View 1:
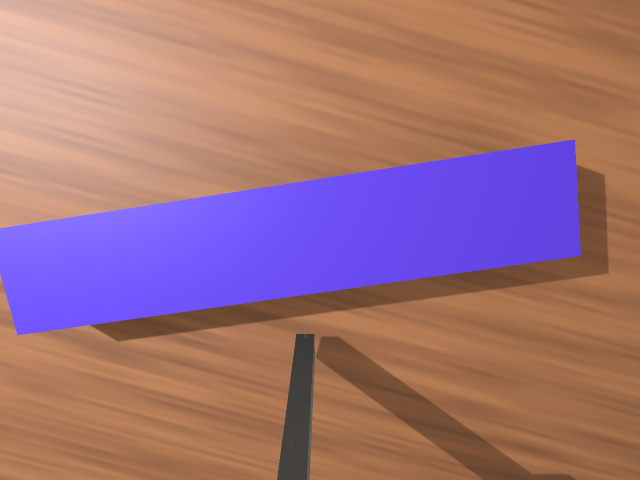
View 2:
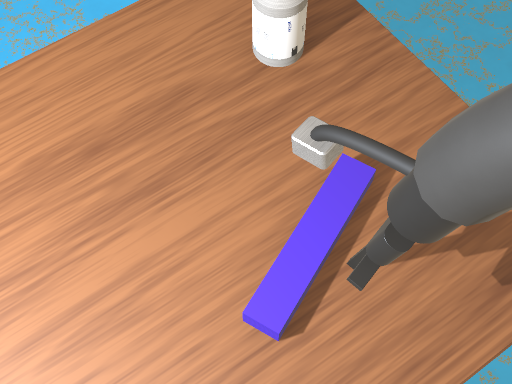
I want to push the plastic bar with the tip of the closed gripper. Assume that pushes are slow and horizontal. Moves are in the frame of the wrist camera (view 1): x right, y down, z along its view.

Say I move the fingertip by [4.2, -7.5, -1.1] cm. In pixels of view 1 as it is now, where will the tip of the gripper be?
[410, 165]

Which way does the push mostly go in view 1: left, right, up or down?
up

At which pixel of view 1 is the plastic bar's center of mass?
[284, 238]

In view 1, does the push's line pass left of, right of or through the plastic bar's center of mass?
Right of it

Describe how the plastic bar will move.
It slides, and turns counterclockwise by about 20° (seen from above).

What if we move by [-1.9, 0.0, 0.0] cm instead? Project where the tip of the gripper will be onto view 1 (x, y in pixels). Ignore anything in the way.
[262, 344]

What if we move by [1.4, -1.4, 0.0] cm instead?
[337, 311]
